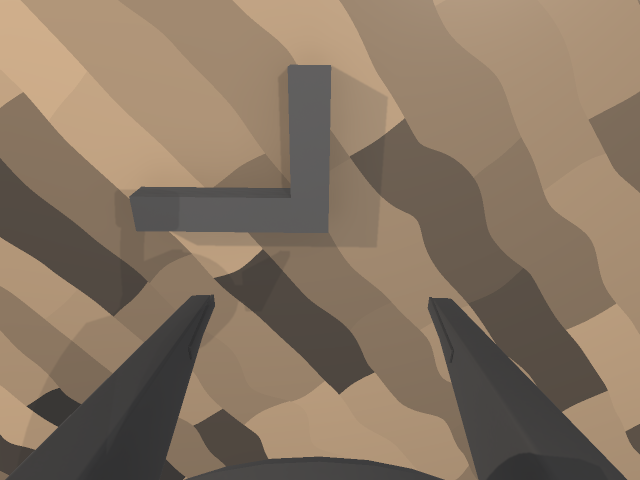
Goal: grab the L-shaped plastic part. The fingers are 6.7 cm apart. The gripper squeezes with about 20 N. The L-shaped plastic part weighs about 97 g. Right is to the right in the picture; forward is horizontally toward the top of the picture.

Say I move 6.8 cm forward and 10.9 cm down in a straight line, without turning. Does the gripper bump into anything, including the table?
No.
